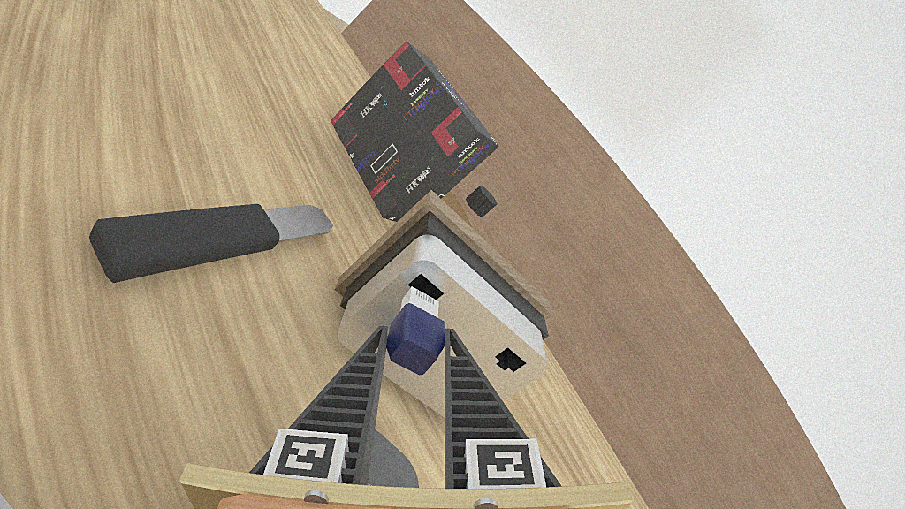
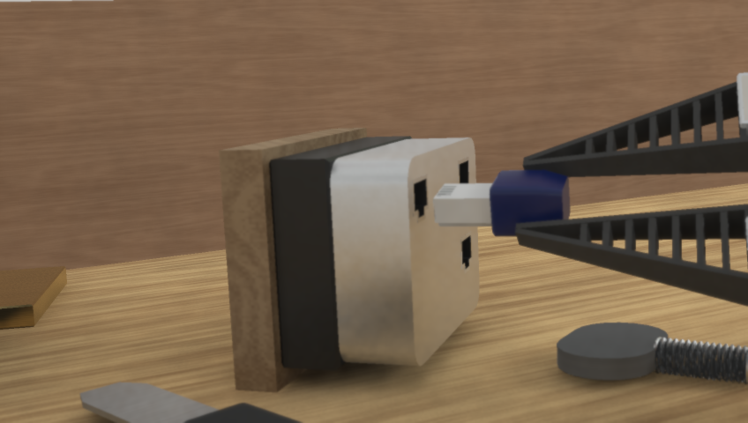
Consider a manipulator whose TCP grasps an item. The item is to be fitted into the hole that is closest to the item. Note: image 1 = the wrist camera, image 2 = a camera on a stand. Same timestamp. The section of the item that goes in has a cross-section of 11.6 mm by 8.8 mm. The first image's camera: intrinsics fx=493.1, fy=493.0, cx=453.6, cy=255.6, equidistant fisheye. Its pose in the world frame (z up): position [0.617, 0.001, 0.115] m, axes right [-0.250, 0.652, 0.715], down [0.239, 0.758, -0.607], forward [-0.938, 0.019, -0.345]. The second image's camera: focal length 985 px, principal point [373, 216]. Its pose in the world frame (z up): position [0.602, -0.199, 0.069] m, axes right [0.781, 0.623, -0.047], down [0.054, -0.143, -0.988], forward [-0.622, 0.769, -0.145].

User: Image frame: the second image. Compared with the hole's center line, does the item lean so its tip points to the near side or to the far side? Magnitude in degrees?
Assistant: 0°
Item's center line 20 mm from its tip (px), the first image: [416, 333]
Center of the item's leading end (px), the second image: [439, 203]
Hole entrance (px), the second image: [420, 194]
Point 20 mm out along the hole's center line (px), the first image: [422, 321]
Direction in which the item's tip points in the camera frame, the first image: [0.01, -0.48, 0.88]
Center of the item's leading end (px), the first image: [420, 299]
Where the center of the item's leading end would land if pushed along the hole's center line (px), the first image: [421, 292]
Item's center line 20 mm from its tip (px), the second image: [515, 202]
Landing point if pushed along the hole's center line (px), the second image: [420, 203]

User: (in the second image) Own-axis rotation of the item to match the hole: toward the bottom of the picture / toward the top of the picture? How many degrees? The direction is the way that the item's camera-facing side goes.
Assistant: 12° up
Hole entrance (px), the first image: [426, 289]

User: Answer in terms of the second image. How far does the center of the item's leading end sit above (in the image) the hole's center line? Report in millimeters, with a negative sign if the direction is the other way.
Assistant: -2.2
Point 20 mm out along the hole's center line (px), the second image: [496, 194]
